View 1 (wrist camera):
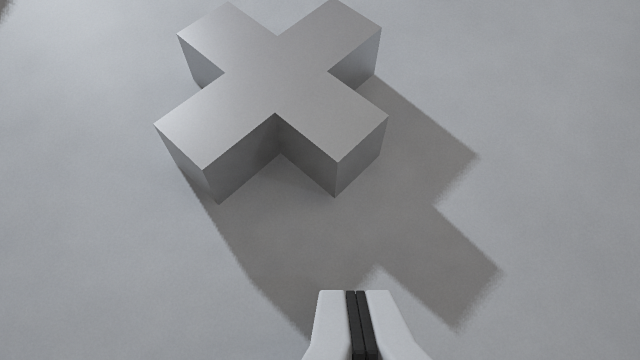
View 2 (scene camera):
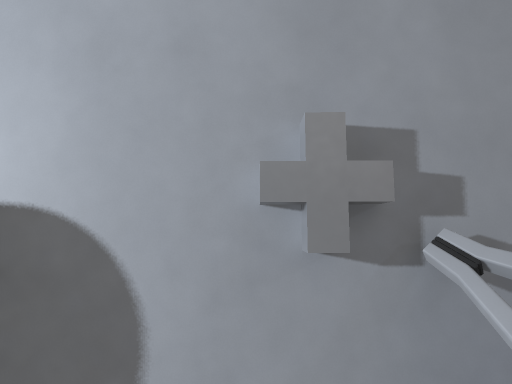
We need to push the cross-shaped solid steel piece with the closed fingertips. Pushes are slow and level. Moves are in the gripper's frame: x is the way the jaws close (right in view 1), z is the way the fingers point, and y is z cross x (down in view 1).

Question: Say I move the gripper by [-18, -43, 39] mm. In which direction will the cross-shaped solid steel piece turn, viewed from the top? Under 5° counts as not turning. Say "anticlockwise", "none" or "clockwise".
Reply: anticlockwise
